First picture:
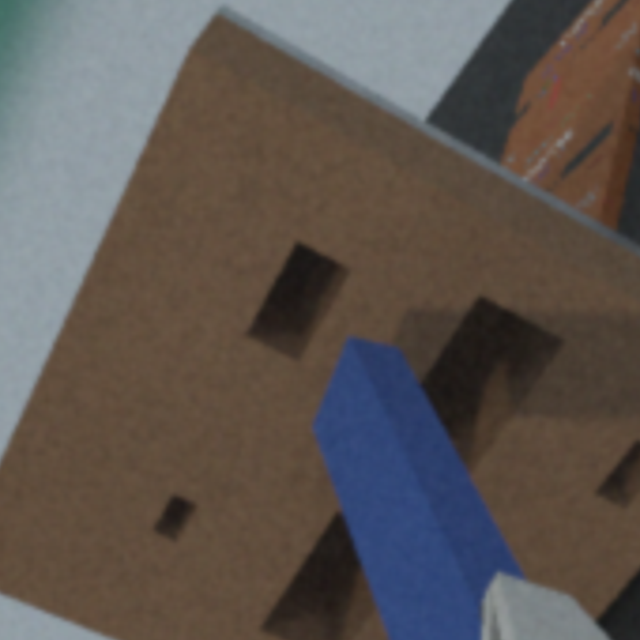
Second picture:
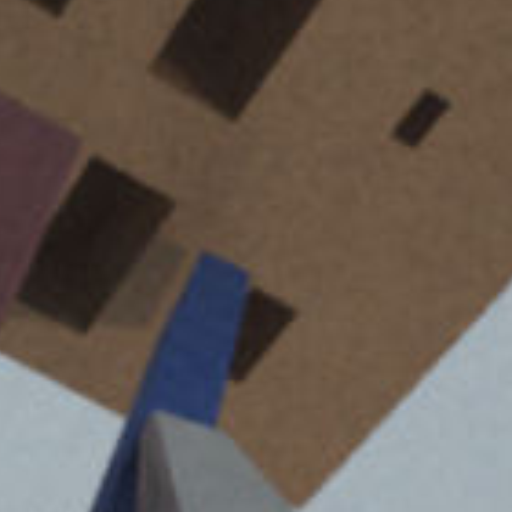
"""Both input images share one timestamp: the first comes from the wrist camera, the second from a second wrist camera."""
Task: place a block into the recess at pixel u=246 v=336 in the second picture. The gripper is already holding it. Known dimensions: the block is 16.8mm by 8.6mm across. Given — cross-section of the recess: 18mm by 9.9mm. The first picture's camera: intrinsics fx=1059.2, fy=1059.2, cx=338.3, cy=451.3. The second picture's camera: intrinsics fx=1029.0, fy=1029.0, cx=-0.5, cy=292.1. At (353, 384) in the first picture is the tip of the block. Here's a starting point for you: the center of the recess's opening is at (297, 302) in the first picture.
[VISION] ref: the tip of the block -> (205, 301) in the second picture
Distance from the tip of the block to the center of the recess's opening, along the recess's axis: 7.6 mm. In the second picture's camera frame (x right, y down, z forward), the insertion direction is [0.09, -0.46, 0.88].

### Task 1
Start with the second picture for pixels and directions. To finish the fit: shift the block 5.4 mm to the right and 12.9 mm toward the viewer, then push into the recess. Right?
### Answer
Not yet. That move goes the wrong way. Swing the block's rear end 10 degrees to the right and 8 degrees away from the viewer, pivoting on its tip. Roll it 9 degrees clockwise, as seen from its rear end. Move the block 5.4 mm to the right and 12.9 mm away from the viewer. Then slide it straight in.

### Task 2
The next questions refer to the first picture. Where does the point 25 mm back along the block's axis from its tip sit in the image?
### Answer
(394, 475)

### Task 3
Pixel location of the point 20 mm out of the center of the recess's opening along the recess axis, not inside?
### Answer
(293, 354)

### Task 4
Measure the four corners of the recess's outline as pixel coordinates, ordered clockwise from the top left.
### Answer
(296, 240), (352, 270), (298, 361), (244, 334)

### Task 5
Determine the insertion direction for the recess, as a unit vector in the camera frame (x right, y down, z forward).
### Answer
[0.00, -0.49, 0.87]

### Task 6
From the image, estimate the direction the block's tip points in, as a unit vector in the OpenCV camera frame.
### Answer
[-0.21, -0.55, 0.81]

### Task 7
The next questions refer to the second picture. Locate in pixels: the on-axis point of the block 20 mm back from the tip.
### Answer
(189, 350)

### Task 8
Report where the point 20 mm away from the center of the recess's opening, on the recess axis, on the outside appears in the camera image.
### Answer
(261, 398)

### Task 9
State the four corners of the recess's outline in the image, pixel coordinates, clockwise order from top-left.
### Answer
(253, 285), (299, 311), (239, 385), (194, 360)

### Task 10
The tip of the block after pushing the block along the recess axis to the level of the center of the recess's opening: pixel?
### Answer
(201, 280)

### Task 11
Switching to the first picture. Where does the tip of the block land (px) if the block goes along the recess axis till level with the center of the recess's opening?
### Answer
(353, 364)

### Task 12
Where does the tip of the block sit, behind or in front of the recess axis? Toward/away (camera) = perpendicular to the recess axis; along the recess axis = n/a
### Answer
behind

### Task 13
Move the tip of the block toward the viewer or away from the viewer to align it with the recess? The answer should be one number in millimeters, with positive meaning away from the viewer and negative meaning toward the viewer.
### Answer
-10.6

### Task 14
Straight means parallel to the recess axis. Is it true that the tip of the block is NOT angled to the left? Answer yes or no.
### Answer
no

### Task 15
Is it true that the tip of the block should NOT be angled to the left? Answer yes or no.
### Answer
yes
